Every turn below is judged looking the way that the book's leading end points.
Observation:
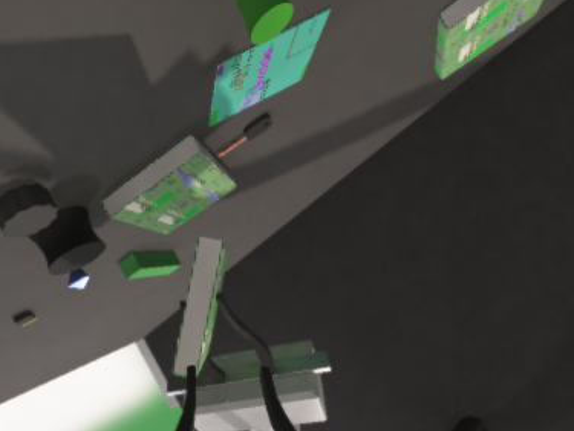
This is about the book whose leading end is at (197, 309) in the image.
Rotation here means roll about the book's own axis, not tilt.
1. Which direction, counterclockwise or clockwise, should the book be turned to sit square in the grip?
Clockwise
